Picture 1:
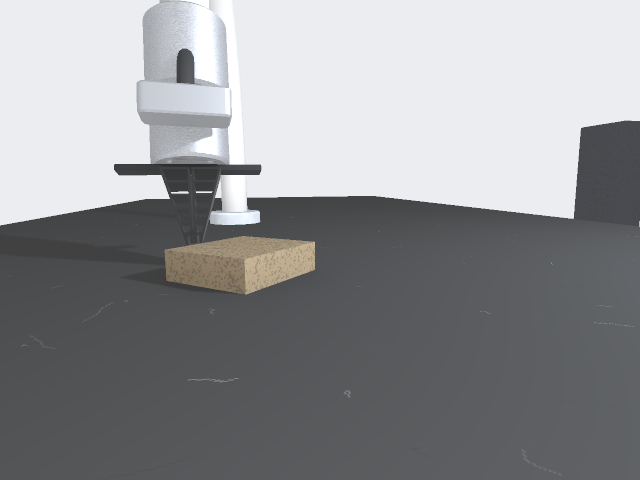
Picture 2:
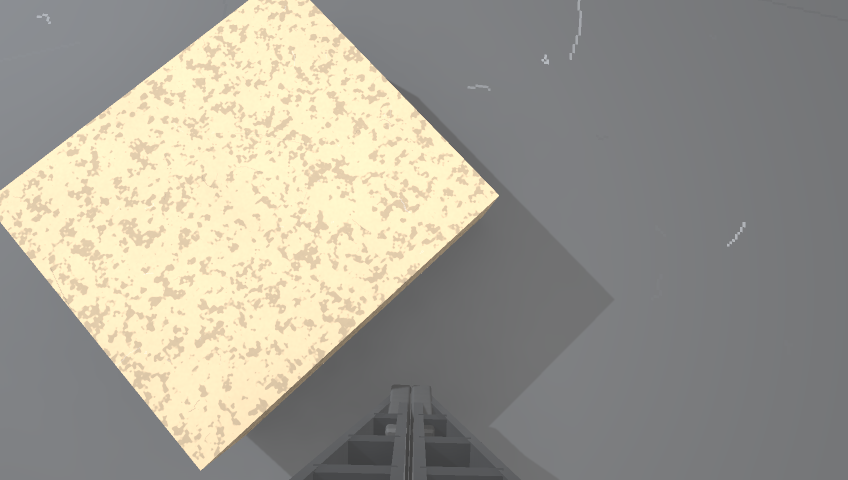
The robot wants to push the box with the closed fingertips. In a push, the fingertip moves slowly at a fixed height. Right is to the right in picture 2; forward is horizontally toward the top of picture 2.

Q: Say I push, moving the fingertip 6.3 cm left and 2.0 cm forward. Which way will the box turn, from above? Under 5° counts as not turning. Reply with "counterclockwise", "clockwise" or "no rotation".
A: clockwise

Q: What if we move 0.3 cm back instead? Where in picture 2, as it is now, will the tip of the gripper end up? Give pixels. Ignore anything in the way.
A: (410, 437)

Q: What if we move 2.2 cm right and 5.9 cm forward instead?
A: (493, 189)

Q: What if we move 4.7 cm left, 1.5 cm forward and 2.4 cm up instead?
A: (165, 378)

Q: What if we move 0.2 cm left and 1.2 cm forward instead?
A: (403, 373)
